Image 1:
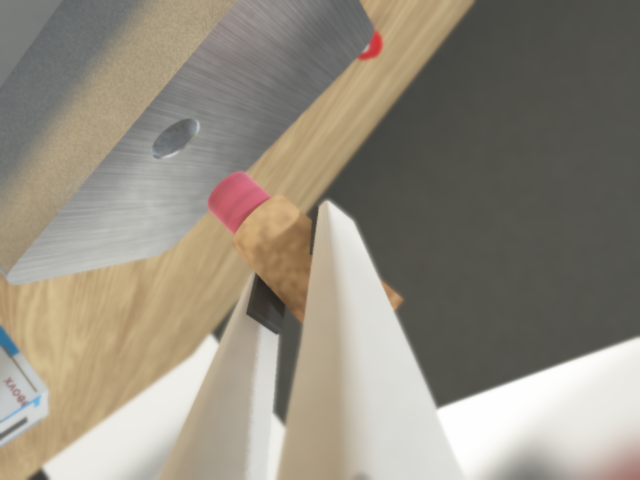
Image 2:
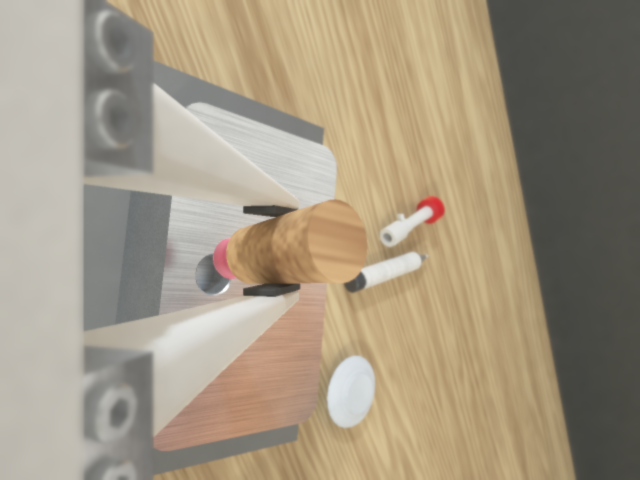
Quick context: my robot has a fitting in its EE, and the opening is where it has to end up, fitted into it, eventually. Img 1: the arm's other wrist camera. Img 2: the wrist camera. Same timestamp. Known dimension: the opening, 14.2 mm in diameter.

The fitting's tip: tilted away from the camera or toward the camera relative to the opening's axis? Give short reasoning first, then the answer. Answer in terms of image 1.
If it were straight, the fitting would be seen about 72° from end-on
It's seen about 67° from end-on
Its rear end leans 72 - 67 = 5° toward the camera, so its tip points away from the camera
=> away
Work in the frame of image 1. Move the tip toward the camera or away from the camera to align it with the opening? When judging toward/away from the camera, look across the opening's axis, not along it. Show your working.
Image 1: tip at [226, 190], opening at [176, 139]
Image 2: tip at [230, 258], opening at [214, 274]
Let g be the gap along the axis, d the offset away from image 1's camera, and s the offset to the right in image 1
s ≈ 1.5 mm
In image 1 it looks 16.1 mm out along the axis: 0.9 g + 0.44 d = 16.1
In image 2 it looks 4.1 mm out along the axis: 0.54 g + 0.79 d + 0.29 s = 4.1
Solving: g = 23.5 mm, d = -11.4 mm
=> away
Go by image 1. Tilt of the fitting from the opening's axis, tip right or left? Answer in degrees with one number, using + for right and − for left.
-6
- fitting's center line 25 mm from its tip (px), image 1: [300, 262]
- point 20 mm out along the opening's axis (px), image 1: [222, 195]
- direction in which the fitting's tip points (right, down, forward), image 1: [-0.71, -0.68, 0.19]
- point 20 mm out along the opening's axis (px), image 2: [247, 277]
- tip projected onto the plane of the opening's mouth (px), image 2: [191, 256]
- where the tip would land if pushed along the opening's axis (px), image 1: [166, 118]
